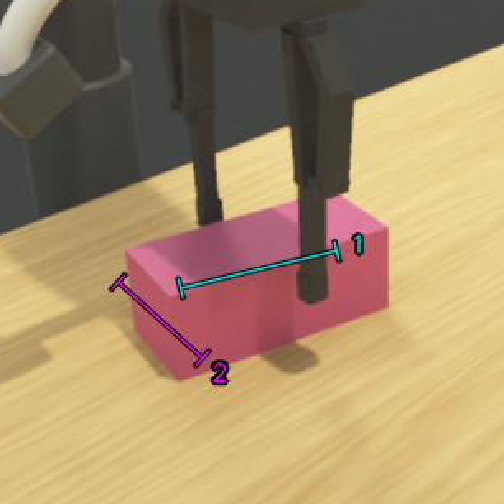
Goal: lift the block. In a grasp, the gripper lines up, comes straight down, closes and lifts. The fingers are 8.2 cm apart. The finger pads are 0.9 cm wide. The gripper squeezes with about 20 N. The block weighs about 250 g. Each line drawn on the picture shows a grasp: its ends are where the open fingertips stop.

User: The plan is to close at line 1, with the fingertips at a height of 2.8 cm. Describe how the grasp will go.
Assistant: A finger hits the block on the way in.
